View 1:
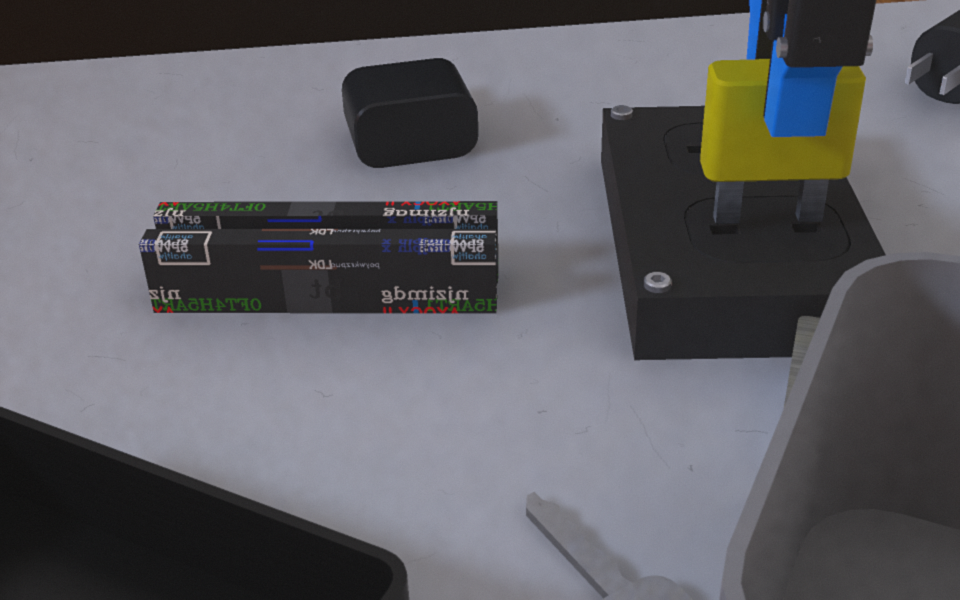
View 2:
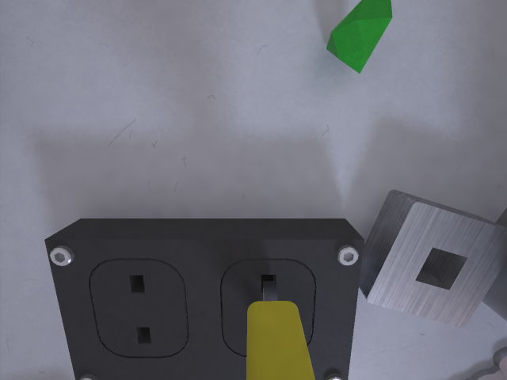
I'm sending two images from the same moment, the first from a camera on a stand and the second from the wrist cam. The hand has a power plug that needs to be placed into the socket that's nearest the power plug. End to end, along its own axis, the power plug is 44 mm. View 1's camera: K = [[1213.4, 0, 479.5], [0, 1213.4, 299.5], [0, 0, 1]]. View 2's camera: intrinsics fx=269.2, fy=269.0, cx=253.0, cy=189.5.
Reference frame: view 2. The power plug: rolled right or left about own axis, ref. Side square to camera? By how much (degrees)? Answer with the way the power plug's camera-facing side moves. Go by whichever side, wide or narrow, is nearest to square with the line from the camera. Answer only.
Right, 5 degrees
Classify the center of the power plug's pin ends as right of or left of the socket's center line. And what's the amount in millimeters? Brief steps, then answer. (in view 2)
Tip at (268, 315), socket at (267, 310)
Gap along the axis ≈ 2.4 mm
Pushed straight in, it lands at (267, 310)
Its miss has a component of 0.1 px right
Scale that way ≈ 2.77 px/mm
Offset = 0.1 / 2.77 = 0.0 mm
Answer: 0.0 mm
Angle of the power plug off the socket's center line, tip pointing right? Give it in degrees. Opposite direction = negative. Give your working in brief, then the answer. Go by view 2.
Tip at (268, 315)
20 mm back along its center line: (272, 366)
If it were straight, that would be at (272, 365)
The difference has a component of 0.5 px right
At about 3.56 px/mm, that's 0.5 / 3.56 = 0.1 mm
Its back end leans asin(0.1 / 20) = 0° that way
Answer: 0
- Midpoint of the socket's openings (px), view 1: (765, 227)
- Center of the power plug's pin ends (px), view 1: (767, 220)
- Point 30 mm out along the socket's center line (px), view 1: (778, 127)
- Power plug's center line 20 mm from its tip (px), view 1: (775, 153)
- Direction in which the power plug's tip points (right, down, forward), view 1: [0.03, 0.82, 0.58]
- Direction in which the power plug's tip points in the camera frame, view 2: [-0.01, -0.26, 0.96]
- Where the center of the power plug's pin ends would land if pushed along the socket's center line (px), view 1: (766, 227)
